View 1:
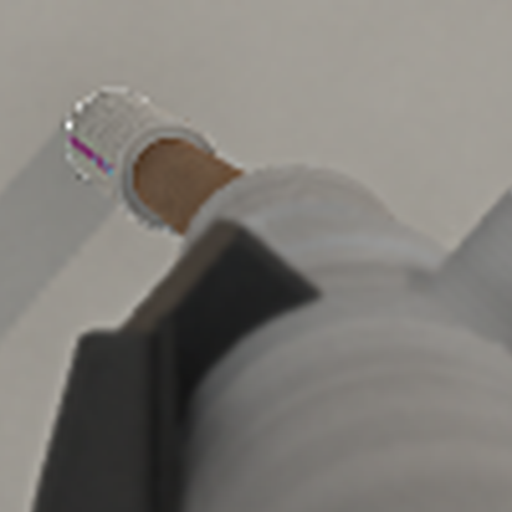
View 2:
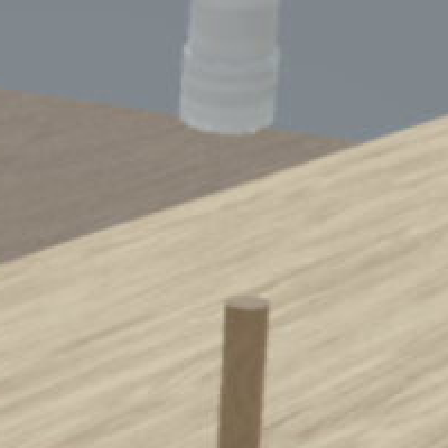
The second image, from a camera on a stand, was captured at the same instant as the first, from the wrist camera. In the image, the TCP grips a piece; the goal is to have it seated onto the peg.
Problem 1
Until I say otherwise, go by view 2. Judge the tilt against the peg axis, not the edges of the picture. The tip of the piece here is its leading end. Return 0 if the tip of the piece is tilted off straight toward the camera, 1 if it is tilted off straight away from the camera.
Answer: 1
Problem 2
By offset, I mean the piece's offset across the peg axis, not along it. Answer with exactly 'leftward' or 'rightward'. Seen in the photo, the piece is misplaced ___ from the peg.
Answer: leftward
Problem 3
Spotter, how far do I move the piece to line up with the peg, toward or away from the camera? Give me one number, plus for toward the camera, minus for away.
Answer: -2.8 mm
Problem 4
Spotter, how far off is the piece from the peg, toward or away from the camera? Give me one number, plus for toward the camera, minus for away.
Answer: +2.8 mm
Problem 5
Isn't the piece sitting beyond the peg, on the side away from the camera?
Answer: No
